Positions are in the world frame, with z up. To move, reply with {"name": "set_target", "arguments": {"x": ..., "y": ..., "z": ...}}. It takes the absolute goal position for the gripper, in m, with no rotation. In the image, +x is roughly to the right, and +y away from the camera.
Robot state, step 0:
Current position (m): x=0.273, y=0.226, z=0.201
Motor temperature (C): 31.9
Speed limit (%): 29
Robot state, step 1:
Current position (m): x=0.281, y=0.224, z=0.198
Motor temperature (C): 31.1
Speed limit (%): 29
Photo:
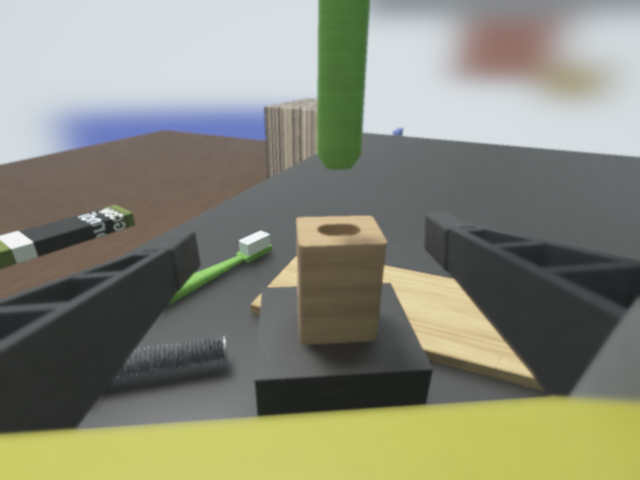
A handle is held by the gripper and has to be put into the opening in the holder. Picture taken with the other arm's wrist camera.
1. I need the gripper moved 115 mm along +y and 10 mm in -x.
{"name": "set_target", "arguments": {"x": 0.271, "y": 0.339, "z": 0.198}}
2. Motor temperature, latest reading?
31.1 C
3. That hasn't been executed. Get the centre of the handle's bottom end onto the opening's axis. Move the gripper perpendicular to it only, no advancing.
{"name": "set_target", "arguments": {"x": 0.282, "y": 0.224, "z": 0.198}}
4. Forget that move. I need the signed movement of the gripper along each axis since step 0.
x=0.008, y=-0.002, z=-0.003
